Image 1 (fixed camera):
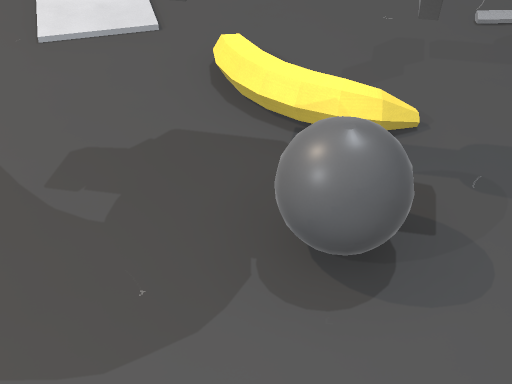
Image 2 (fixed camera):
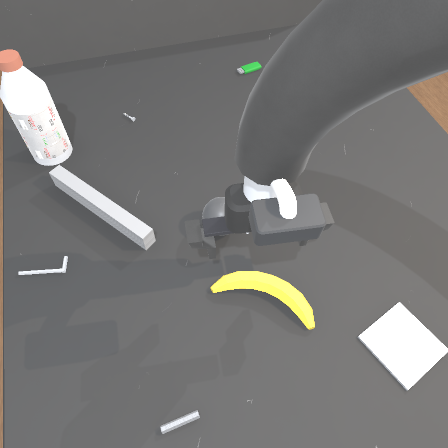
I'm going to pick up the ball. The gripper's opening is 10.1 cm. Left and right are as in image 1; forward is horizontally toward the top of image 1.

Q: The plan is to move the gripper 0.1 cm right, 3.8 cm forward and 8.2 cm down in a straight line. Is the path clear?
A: No.
